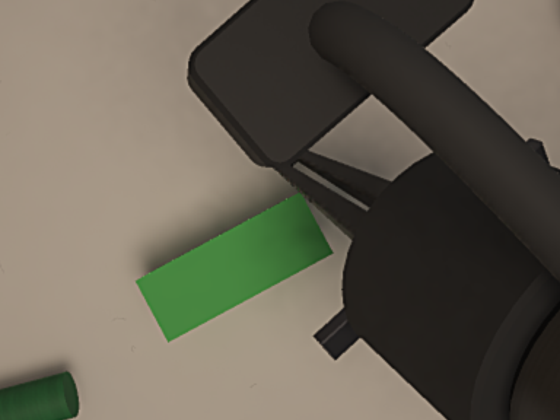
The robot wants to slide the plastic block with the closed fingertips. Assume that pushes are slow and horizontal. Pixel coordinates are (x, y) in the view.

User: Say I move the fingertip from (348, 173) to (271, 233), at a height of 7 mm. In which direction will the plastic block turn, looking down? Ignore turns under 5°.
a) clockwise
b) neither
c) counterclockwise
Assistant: b
